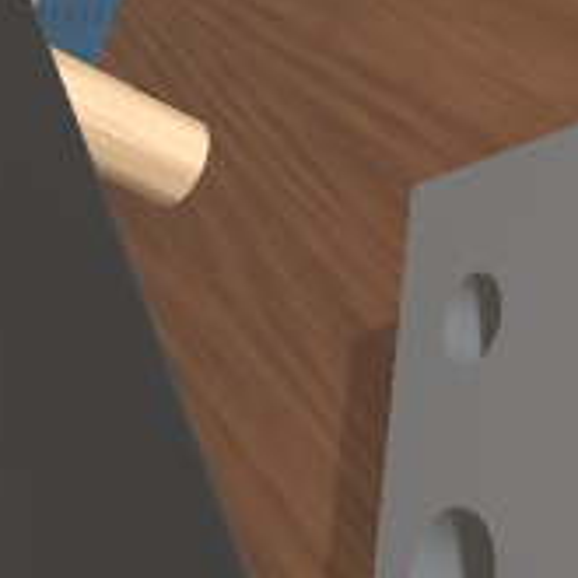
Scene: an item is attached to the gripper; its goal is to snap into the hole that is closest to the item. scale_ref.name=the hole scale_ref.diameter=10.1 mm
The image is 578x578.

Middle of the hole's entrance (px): (472, 318)
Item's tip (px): (180, 162)
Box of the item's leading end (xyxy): [154, 121, 208, 205]
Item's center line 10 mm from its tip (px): (101, 123)
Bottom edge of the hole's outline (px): (458, 365)
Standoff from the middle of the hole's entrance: 35.4 mm
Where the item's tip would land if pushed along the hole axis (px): (473, 268)
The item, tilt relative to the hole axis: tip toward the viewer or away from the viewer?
Away
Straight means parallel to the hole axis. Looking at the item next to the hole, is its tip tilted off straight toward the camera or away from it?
Its tip is tilted off away from the camera.
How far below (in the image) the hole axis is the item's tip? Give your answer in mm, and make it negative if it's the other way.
-5.0
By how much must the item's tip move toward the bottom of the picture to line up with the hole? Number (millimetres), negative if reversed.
5.0
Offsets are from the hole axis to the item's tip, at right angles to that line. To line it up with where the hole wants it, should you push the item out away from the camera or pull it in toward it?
Pull in
